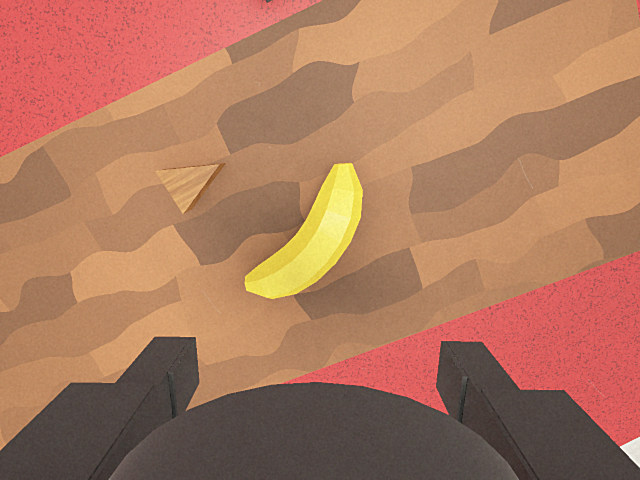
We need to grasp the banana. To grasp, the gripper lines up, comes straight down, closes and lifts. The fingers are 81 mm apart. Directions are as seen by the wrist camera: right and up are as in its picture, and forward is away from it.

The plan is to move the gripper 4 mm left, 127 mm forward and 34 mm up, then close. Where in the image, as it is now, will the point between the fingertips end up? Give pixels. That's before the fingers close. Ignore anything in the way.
[313, 250]

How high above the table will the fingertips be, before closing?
25 mm

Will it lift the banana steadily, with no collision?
No.

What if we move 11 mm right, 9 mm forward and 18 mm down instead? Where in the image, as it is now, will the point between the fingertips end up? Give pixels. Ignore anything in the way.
[349, 403]

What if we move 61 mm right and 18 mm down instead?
[499, 416]

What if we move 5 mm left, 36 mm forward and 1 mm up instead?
[307, 332]

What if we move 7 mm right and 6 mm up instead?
[338, 345]
